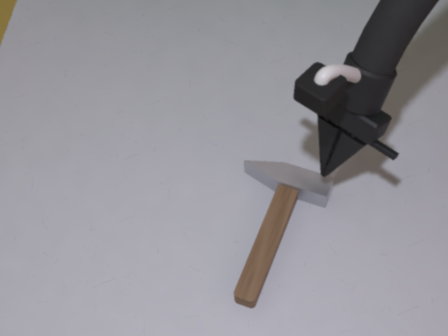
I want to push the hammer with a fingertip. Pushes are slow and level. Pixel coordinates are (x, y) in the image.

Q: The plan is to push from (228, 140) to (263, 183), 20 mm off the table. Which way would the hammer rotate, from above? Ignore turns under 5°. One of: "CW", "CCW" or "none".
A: CCW
